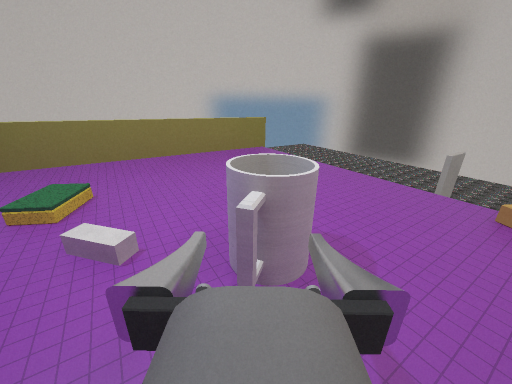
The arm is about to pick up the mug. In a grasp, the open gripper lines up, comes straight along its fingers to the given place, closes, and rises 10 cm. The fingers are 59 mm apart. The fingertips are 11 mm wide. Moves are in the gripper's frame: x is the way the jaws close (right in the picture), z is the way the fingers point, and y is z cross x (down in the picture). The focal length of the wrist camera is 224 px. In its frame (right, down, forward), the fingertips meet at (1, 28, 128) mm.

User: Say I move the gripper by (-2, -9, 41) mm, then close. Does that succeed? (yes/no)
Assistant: yes

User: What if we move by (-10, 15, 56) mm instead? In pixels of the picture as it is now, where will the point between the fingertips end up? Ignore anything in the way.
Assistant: (245, 217)

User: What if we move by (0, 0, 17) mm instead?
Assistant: (257, 225)

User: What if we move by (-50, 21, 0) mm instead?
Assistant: (174, 268)

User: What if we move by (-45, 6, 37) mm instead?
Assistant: (195, 218)
